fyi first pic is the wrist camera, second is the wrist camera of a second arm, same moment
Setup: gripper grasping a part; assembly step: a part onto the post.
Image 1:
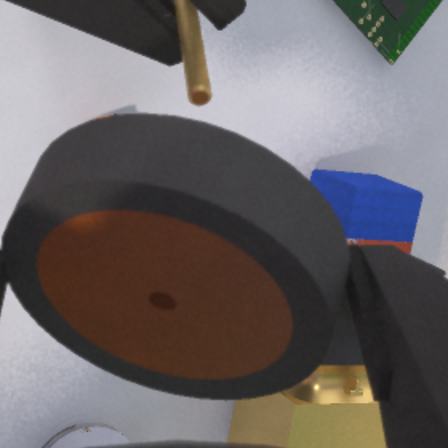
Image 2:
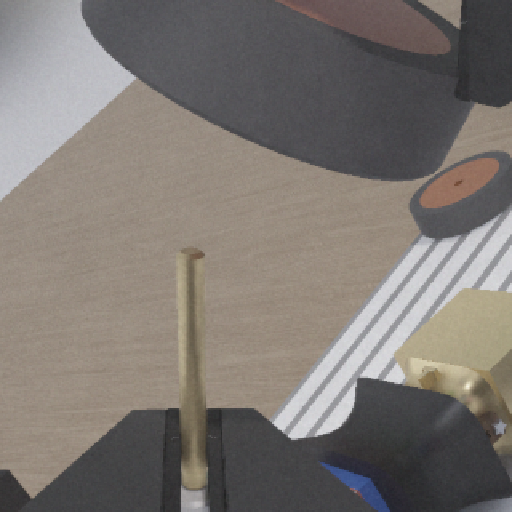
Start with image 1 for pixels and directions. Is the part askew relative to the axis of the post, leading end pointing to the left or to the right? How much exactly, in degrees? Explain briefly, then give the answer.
Leading end at [188, 232]
10 mm back along its center line: [168, 284]
If it were straight, that would be at [193, 276]
The difference has a component of 25.6 px to the left
At about 7.02 px/mm, that's 25.6 / 7.02 = 3.6 mm
Its back end leans asin(3.6 / 10) = 21° that way, so its leading end points to the right
Answer: 21° right
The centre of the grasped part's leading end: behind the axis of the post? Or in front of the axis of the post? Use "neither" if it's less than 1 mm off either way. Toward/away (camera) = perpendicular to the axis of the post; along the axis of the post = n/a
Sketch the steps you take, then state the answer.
Image 1: leading end at [188, 232], post at [200, 97]
Image 2: leading end at [263, 83], post at [190, 250]
Let g be the gap along the axis, d the offset away from image 1's camera, and s the offset to the right in image 1
s ≈ -4.6 mm
In image 1 it looks 19.1 mm out along the axis: 0.54 g + 0.84 d + 0.02 s = 19.1
In image 2 it looks 20.3 mm out along the axis: 0.94 g + 0.28 d + 0.19 s = 20.3
Solving: g = 19.4 mm, d = 10.3 mm
Answer: behind
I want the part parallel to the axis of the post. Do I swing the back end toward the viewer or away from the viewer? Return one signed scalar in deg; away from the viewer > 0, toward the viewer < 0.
-9
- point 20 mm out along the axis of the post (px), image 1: [211, 174]
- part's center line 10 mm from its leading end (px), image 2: [297, 5]
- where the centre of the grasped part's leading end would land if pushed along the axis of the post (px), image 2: [261, 234]
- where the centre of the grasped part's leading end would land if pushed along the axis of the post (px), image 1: [178, 156]
